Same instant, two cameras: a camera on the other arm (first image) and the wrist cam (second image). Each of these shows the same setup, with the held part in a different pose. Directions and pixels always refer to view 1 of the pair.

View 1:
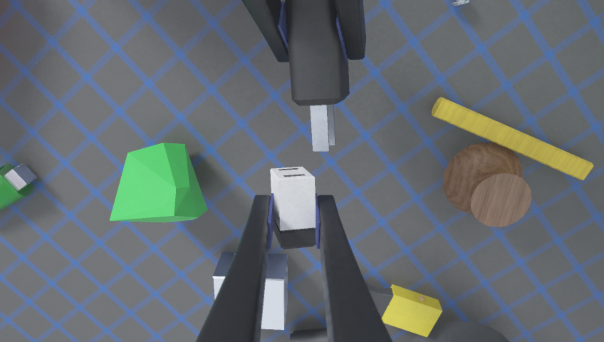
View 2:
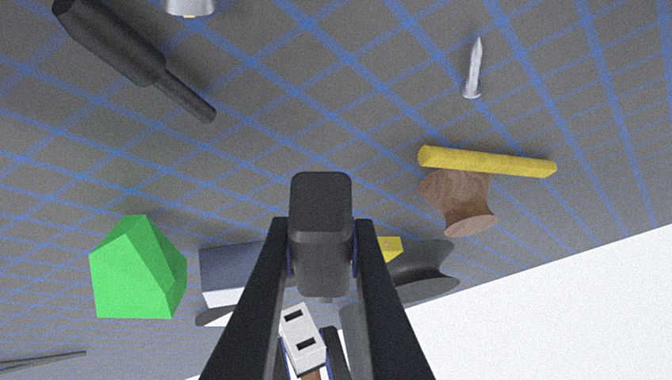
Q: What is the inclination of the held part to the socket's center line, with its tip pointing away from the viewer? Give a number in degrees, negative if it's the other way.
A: 2
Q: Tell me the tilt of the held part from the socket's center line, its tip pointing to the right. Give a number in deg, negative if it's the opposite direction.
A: 2
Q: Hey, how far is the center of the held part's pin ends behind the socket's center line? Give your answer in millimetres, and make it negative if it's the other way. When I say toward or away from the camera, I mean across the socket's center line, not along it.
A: 12.7
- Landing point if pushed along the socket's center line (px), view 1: [325, 165]
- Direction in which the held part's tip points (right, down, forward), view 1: [0.07, 0.97, 0.23]

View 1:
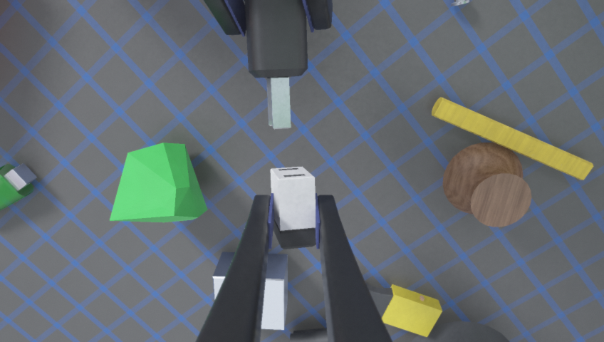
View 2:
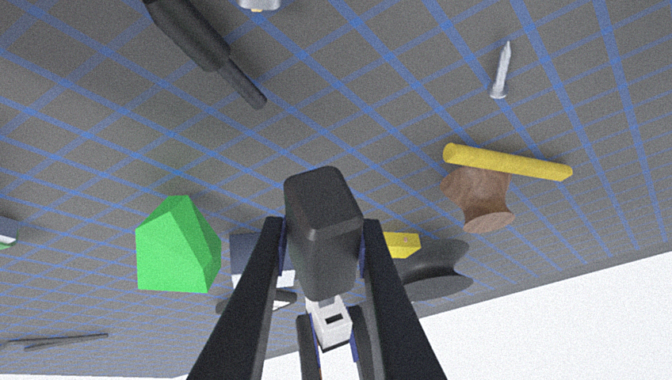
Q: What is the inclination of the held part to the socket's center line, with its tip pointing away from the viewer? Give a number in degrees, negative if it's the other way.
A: 0
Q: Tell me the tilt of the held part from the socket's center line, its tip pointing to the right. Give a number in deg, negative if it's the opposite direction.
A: 0
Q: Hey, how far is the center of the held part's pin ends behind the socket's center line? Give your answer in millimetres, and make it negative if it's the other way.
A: -0.5
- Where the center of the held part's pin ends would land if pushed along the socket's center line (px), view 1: [281, 172]
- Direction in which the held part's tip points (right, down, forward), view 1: [0.04, 0.98, 0.20]
